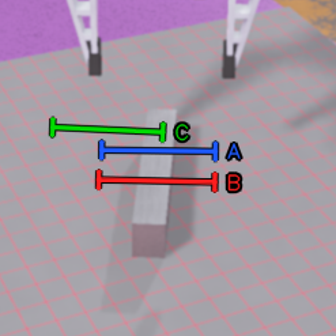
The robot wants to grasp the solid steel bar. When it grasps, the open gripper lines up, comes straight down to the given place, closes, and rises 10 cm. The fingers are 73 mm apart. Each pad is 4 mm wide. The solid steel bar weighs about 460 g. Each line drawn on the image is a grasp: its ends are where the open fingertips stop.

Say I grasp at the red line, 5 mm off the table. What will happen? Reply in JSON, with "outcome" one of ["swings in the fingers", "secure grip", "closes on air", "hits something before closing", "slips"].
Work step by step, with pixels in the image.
Open fingertips: (98, 179) and (214, 182)
Way in: clear.
The fingers overlap it by 19 mm from their tips.
Width at the pads: 18 mm
Once gripped, the pads press on it head-on.
Weight: about 460 g
Center of mass: (155, 178), 8 mm horizontally from the middle of where it's gripped
The pads can hold that.
Answer: {"outcome": "secure grip"}
